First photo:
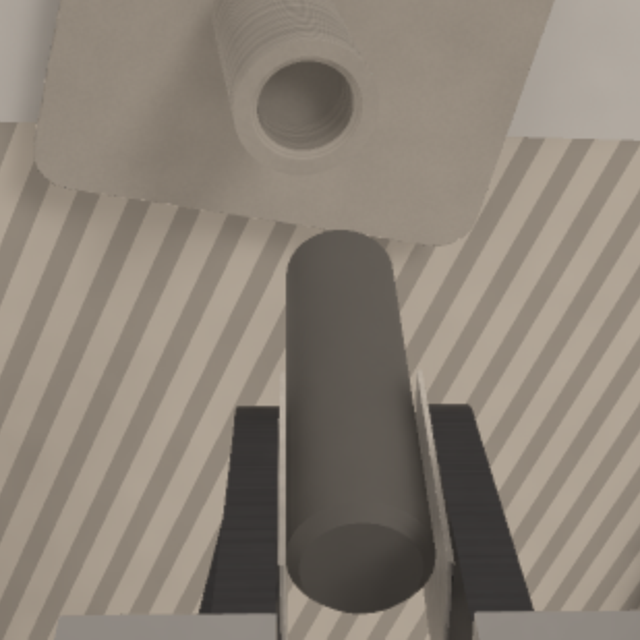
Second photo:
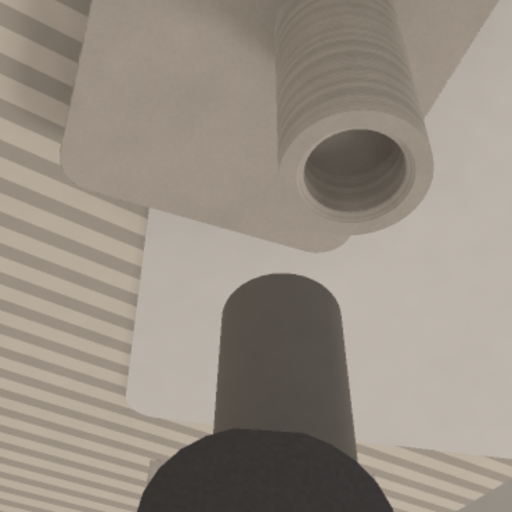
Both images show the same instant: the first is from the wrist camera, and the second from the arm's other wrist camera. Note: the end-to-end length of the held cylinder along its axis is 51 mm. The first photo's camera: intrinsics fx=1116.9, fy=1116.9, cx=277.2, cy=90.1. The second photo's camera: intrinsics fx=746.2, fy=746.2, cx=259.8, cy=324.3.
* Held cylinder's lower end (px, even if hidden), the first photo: [339, 270]
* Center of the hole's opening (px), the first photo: [306, 109]
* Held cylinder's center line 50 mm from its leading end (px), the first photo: [360, 562]
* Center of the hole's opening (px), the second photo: [355, 177]
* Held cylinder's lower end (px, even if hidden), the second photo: [281, 313]
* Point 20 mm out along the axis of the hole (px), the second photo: [368, 272]
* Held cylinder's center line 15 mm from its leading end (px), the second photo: [283, 403]
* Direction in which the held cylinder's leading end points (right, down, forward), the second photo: [0.01, -0.66, 0.75]
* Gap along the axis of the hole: 28.1 mm
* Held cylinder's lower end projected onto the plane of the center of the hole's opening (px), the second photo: [278, 172]
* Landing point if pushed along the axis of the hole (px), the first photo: [308, 175]
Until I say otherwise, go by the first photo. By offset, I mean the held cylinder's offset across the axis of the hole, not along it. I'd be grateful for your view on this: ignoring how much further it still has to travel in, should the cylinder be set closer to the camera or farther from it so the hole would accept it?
closer
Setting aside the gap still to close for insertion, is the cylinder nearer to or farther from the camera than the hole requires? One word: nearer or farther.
farther
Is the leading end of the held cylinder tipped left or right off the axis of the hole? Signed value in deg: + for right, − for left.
+8
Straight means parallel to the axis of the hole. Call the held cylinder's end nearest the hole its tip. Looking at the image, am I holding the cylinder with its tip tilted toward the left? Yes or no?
No
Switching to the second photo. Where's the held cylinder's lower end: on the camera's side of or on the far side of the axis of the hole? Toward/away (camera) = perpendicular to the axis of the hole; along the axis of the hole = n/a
Camera's side
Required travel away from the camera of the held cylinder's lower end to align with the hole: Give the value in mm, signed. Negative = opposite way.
+2.3
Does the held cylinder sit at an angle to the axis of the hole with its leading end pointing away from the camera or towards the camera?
Away
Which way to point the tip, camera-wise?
Toward the camera.
